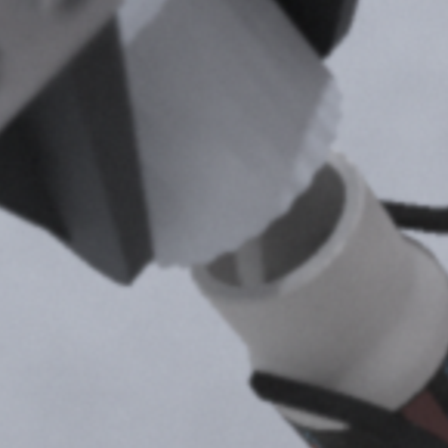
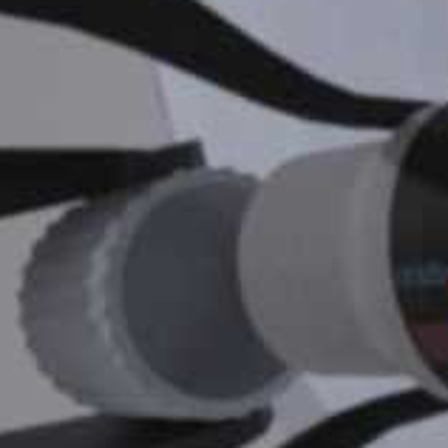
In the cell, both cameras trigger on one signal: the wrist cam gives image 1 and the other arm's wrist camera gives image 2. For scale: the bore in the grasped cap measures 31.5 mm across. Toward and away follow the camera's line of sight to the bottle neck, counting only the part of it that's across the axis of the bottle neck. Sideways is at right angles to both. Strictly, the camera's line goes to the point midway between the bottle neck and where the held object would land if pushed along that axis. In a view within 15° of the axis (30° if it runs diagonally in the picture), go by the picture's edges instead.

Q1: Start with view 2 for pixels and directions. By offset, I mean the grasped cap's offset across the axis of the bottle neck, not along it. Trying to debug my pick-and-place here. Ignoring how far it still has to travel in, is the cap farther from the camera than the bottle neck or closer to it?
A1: Closer

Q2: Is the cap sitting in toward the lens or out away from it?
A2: in

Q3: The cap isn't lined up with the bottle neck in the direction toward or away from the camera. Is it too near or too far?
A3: Too near

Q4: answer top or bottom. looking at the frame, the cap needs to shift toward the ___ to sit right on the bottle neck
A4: top

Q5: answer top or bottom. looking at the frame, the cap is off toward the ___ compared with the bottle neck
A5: bottom

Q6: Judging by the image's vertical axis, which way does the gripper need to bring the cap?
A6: Up

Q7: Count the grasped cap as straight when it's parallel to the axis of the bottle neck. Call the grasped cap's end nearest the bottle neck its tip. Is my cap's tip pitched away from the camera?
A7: No.

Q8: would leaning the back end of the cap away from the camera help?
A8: no

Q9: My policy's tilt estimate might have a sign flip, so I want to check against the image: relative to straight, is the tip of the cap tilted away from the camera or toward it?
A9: The tip is tilted toward the camera.

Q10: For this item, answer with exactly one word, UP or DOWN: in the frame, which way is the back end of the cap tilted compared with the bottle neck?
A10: DOWN

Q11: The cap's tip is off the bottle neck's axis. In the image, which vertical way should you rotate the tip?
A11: Down
